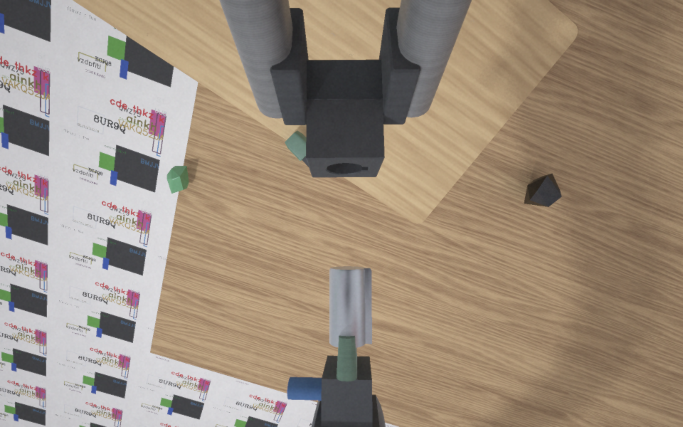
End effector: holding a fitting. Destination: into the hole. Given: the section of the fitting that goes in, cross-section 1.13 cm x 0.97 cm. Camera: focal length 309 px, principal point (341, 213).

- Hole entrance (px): (344, 169)
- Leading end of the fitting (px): (347, 267)
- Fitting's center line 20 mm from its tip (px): (347, 344)
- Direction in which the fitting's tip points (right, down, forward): [0.00, -1.00, 0.08]
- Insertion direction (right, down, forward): [-0.01, -0.99, 0.16]
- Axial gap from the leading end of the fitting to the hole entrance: 29.1 mm
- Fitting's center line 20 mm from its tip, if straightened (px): (348, 346)
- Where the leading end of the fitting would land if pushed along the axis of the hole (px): (346, 164)
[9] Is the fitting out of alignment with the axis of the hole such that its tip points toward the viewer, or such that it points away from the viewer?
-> Toward
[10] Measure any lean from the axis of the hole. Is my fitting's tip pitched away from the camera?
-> No.
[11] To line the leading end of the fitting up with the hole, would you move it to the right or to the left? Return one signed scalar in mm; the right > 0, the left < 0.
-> -0.4
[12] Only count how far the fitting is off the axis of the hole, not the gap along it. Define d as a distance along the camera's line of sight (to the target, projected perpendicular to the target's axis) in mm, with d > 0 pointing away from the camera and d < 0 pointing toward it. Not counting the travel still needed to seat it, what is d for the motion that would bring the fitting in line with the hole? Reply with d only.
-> 4.9
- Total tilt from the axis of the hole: 4.9°
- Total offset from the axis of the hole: 4.9 mm
